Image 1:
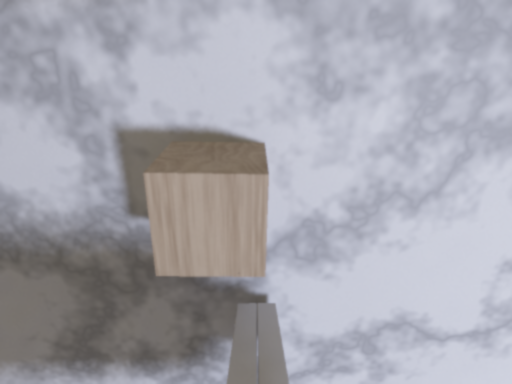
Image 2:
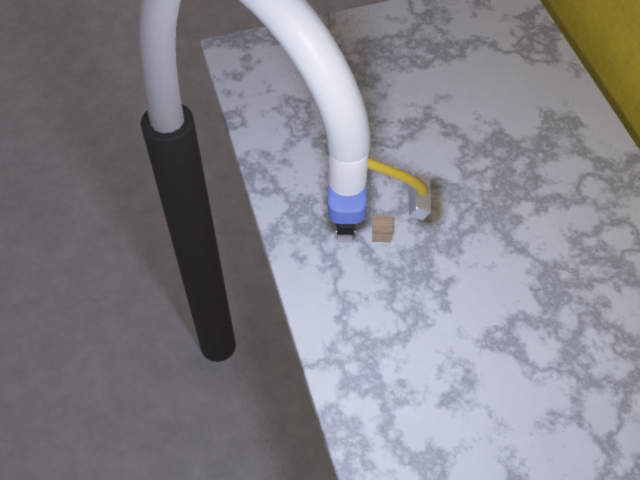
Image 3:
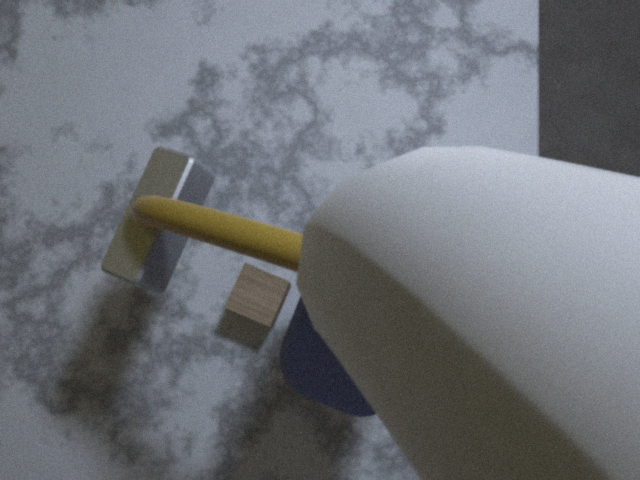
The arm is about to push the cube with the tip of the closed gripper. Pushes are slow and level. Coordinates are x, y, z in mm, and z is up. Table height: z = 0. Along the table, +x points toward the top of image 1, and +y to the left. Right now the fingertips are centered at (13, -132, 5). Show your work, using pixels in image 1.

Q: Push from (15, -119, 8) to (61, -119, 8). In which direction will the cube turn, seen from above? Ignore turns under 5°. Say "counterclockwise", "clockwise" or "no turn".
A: Center of mass: (215, 203)
Path: (221, 327) to (218, 218)
The line of the push goes through the center of mass.
That leaves almost no lever to turn it.
Answer: no turn
